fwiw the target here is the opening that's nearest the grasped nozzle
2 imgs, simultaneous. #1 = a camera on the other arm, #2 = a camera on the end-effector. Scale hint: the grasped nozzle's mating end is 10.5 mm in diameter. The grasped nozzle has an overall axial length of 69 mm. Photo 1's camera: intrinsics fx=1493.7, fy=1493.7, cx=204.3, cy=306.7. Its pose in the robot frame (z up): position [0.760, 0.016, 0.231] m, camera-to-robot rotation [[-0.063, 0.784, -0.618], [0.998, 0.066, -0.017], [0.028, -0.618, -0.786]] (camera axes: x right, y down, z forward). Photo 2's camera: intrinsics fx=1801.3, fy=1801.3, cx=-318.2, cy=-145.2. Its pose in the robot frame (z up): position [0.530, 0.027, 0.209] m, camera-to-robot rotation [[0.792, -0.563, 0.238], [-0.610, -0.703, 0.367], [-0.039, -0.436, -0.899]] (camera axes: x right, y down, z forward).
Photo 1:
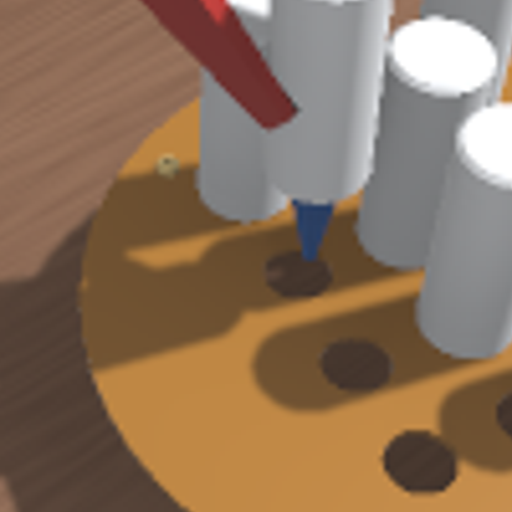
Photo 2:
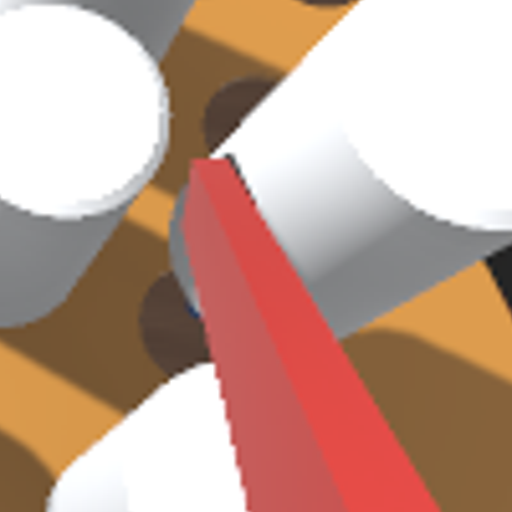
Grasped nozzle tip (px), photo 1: x=309, y=256
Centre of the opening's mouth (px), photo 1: x=298, y=272
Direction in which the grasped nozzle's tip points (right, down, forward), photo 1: [0.01, 0.59, 0.80]
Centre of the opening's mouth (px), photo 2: x=203, y=327
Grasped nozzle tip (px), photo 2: x=196, y=308
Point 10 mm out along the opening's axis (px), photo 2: x=226, y=306
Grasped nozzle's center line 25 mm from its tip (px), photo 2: x=273, y=248
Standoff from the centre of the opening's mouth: 4.0 mm
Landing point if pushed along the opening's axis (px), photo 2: x=188, y=316
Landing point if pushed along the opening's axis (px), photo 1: x=307, y=271

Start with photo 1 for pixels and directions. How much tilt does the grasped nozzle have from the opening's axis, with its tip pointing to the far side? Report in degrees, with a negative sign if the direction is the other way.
2

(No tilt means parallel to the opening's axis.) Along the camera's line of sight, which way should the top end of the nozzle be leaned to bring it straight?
Away from the camera

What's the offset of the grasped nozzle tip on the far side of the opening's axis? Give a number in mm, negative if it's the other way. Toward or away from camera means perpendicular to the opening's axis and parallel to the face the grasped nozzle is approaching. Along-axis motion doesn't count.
0.5

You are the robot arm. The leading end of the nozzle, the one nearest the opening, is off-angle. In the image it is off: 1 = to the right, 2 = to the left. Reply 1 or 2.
1

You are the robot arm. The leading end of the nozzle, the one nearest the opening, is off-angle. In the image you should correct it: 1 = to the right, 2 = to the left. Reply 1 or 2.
2
